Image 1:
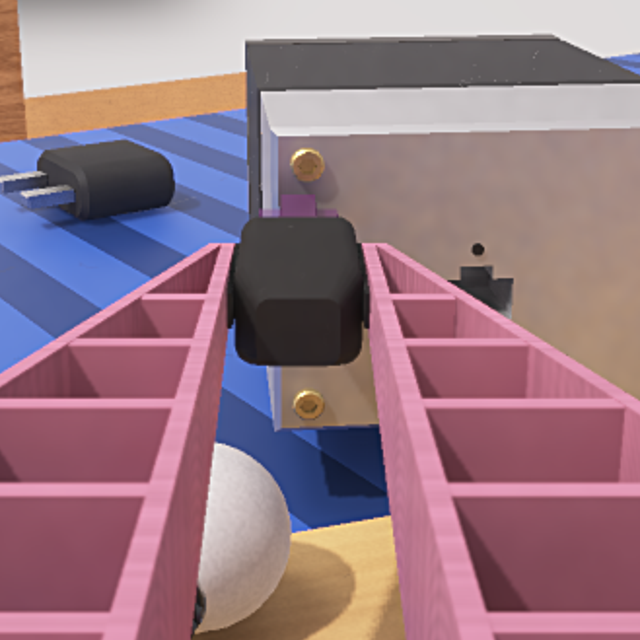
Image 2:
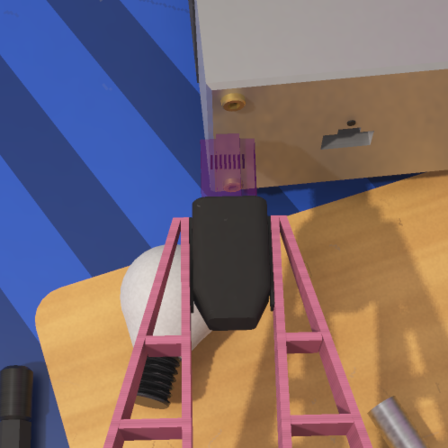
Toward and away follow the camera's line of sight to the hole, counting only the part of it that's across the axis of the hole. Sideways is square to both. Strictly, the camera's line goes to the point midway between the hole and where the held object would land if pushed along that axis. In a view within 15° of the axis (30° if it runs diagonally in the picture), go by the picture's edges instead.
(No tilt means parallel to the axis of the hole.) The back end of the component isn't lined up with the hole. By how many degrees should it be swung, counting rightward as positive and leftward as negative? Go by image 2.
+4.4°

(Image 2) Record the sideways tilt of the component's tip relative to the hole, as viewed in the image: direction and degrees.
Right, 4.4°

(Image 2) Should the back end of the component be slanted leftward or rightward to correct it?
It should be slanted rightward.

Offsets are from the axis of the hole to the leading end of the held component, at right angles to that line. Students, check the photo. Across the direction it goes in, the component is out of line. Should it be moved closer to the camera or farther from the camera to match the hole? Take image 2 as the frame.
Farther

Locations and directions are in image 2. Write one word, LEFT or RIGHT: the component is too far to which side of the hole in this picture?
LEFT

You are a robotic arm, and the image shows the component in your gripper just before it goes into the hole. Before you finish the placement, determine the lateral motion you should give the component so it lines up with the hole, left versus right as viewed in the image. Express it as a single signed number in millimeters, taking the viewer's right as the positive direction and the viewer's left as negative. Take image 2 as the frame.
+26.7 mm

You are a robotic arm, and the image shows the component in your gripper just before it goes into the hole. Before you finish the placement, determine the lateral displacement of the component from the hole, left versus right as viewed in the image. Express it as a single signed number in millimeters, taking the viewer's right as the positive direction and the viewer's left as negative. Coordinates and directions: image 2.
-26.7 mm
